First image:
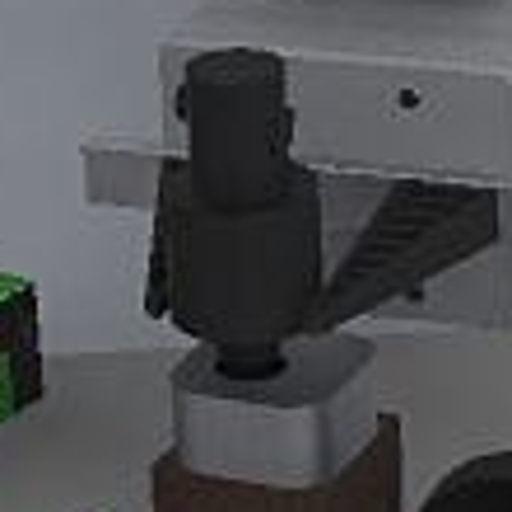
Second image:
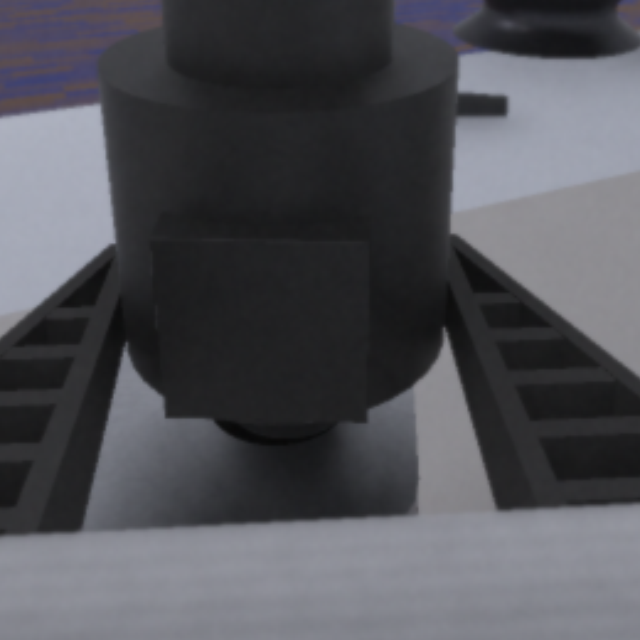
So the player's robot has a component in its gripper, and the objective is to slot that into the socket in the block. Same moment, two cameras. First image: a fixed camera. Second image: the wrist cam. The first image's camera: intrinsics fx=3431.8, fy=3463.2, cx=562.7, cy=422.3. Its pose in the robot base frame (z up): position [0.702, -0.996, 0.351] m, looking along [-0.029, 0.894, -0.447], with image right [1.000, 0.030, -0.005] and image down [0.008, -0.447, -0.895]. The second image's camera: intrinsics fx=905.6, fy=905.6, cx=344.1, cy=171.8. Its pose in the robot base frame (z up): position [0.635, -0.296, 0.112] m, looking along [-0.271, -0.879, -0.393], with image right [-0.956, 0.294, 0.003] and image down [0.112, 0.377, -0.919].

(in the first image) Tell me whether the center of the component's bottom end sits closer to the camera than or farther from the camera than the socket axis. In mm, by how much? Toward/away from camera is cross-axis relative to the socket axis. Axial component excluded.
farther, 2.4 mm
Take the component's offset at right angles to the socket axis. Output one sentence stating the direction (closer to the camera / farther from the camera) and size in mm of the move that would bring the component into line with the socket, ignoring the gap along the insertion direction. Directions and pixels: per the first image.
Move it 2.4 mm closer to the camera.
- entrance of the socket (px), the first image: (251, 365)
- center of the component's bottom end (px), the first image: (249, 353)
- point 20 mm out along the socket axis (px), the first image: (246, 274)
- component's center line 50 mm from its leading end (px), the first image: (237, 120)
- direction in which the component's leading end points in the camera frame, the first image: [0.01, 0.89, 0.45]
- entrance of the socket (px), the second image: (278, 398)
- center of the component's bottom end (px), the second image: (289, 398)
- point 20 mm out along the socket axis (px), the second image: (273, 229)
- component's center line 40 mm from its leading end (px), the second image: (279, 14)
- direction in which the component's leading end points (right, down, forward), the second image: [0.00, 0.92, 0.39]
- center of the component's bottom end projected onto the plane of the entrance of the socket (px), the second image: (289, 411)
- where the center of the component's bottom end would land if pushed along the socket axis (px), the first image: (249, 360)
